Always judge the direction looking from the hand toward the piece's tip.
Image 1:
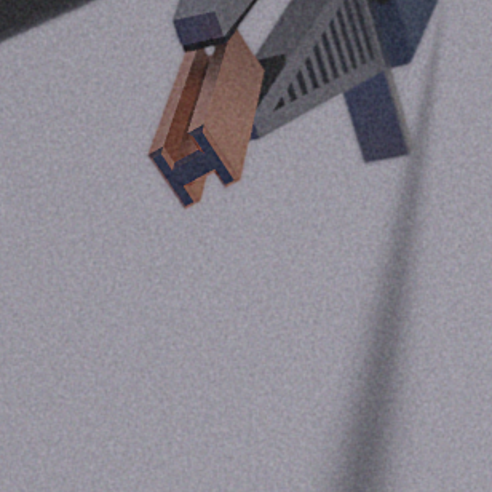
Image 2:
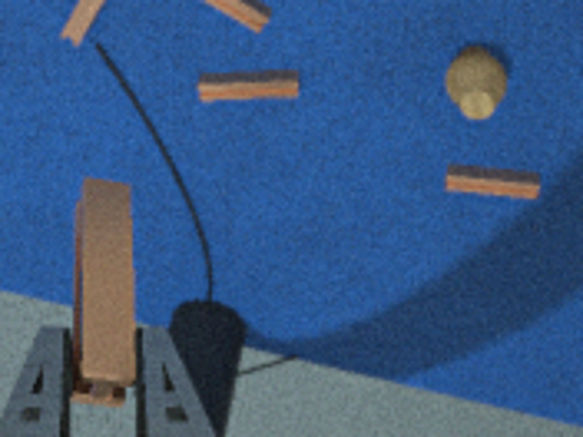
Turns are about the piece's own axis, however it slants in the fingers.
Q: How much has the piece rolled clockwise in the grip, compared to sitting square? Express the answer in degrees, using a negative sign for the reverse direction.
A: 13
